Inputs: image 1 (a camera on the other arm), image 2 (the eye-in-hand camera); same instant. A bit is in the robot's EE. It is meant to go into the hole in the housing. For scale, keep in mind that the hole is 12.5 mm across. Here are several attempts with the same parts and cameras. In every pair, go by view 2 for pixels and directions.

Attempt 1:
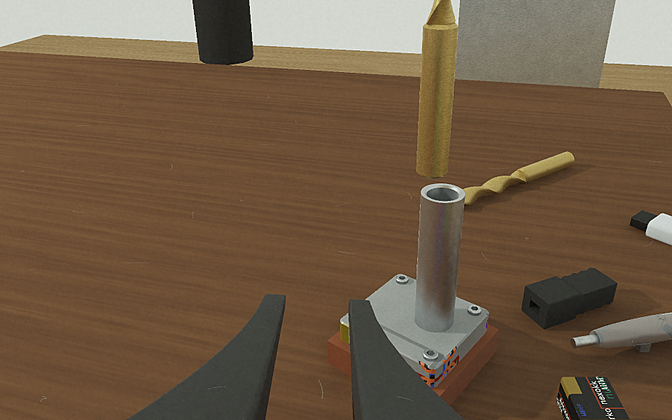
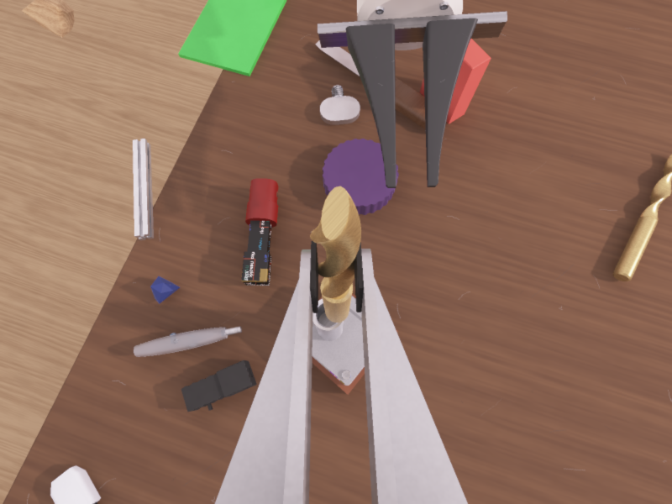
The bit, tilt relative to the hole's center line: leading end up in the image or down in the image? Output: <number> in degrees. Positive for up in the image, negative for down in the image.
0

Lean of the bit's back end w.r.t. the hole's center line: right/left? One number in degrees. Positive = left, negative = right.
0

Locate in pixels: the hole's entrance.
(327, 313)

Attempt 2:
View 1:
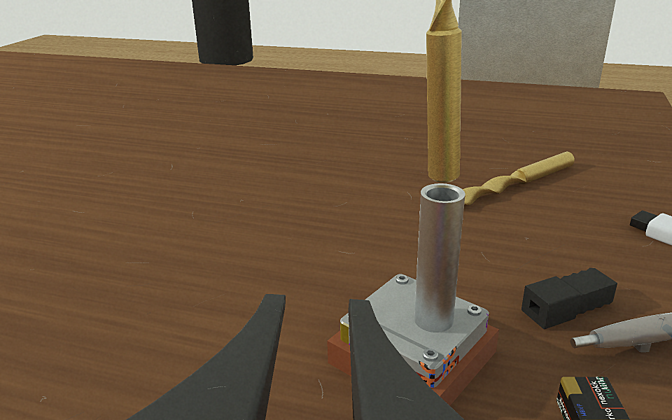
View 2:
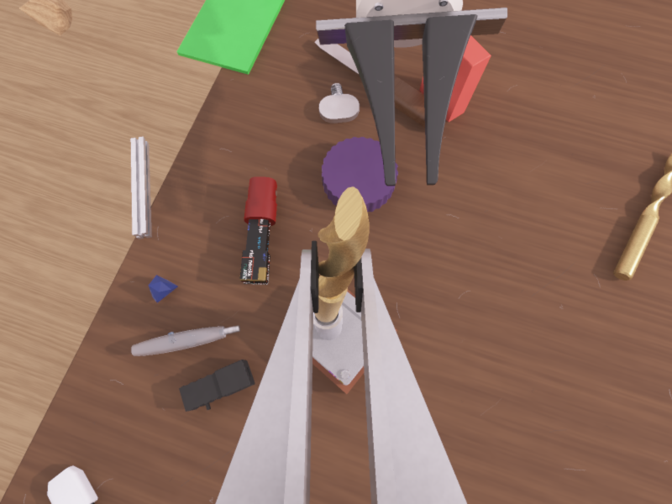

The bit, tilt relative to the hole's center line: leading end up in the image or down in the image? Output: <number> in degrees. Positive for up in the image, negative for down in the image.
0

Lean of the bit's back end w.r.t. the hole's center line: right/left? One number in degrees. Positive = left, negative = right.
-4

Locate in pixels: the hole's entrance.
(326, 312)

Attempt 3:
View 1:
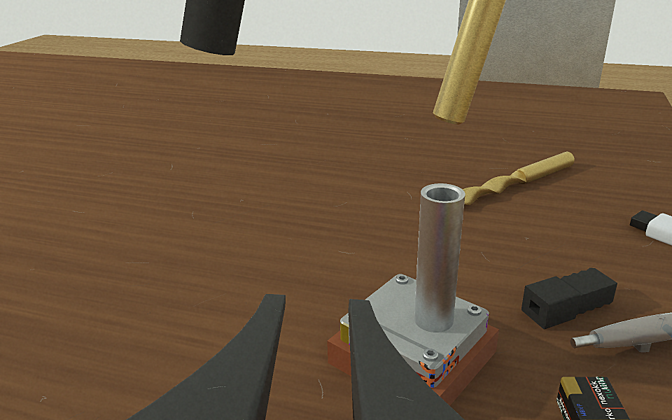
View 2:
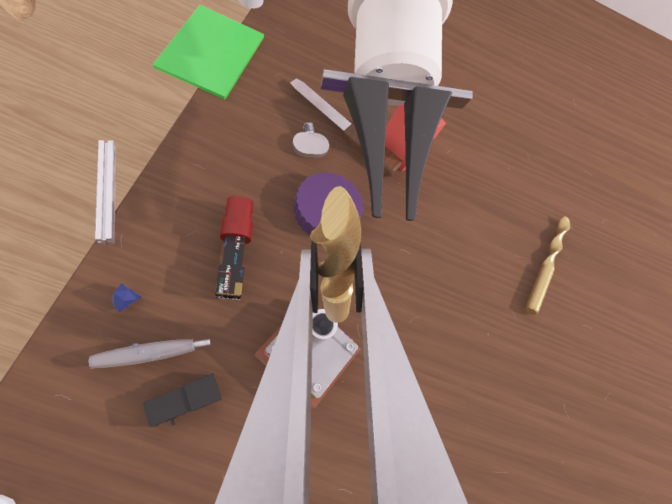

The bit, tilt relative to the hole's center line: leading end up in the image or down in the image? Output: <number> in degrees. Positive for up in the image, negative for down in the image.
+5

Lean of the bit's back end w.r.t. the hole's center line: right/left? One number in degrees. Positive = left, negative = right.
+15

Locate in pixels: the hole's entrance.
(323, 323)
